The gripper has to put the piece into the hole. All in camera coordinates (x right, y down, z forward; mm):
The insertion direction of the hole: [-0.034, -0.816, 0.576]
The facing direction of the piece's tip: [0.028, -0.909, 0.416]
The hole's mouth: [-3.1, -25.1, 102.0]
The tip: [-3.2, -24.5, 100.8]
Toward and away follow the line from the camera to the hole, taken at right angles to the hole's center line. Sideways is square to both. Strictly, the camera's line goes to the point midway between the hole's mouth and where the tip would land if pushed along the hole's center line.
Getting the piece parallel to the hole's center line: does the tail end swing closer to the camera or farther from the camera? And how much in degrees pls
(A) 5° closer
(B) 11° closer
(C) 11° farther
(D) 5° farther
B

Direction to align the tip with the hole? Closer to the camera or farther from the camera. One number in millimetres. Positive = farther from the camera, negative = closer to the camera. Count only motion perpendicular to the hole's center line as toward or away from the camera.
1

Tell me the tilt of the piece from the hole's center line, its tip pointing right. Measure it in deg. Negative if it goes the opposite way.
3
